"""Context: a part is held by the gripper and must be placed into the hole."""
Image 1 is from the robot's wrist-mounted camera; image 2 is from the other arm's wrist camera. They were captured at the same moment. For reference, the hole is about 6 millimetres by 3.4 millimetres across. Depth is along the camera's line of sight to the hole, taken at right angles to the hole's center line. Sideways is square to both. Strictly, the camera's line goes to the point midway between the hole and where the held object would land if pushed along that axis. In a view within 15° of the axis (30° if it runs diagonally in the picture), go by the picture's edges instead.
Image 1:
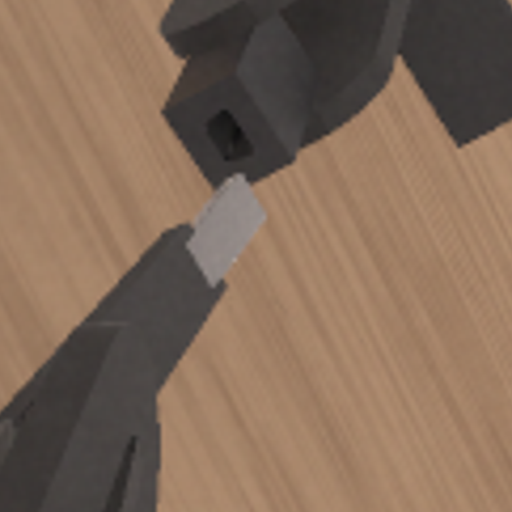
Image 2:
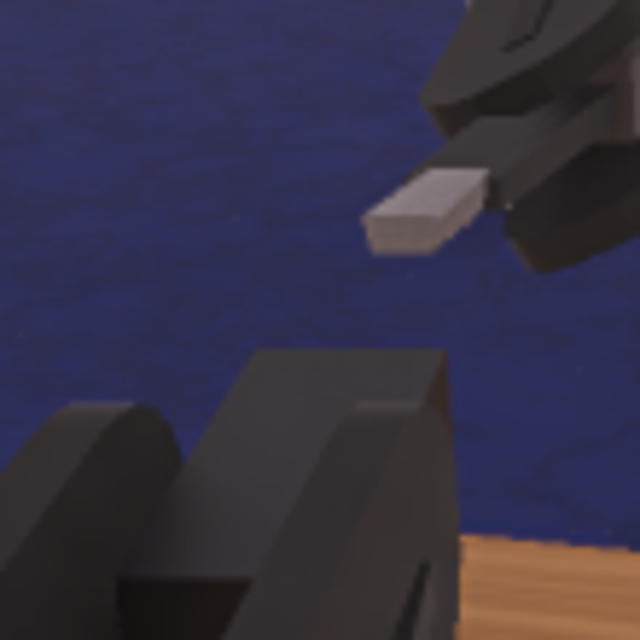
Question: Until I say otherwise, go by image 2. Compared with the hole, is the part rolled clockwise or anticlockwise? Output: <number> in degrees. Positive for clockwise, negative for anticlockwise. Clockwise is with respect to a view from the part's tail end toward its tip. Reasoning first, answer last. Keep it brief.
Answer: Across its tip, its midline runs from (399, 215) to (401, 254)
Matched to the hole, that would run from (399, 215) to (400, 254)
So it's rolled about 2° clockwise
Answer: 2
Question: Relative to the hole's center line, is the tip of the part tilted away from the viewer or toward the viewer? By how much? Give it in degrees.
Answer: toward, 8 deg
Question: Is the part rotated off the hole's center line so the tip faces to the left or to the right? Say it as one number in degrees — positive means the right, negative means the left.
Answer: -9
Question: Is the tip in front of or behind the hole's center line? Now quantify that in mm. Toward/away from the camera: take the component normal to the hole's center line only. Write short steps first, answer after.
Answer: Image 2: tip at (400, 235), hole at (357, 416)
Image 1: tip at (242, 198), hole at (228, 137)
Let g be the gap along the axis, d the offset away from image 2's camera, and s the offset to the right in image 2
s ≈ -3.0 mm
In image 2 it looks 11.9 mm out along the axis: 0.55 g - 0.83 d - 0.02 s = 11.9
In image 1 it looks 4.9 mm out along the axis: 0.44 g + 0.89 d - 0.14 s = 4.9
Solving: g = 16.7 mm, d = -3.2 mm
Answer: in front, 3.2 mm
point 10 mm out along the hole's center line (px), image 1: (211, 179)
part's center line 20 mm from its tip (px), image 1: (157, 308)
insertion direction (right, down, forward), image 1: [-0.03, -0.30, 0.95]
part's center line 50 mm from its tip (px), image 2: (583, 92)
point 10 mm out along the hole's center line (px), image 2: (396, 338)
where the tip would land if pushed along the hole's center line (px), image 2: (333, 354)
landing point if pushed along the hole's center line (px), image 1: (268, 127)
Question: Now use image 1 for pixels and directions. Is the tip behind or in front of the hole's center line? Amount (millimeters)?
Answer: in front, 2.6 mm
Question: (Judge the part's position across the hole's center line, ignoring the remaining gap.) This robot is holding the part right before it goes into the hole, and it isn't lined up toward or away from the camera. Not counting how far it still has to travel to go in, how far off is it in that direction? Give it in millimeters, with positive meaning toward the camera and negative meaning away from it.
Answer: +2.6 mm
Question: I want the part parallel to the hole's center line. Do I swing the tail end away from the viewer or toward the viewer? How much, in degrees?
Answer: toward, 6 deg
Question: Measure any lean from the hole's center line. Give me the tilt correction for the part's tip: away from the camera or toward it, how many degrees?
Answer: Away from the camera, 6°
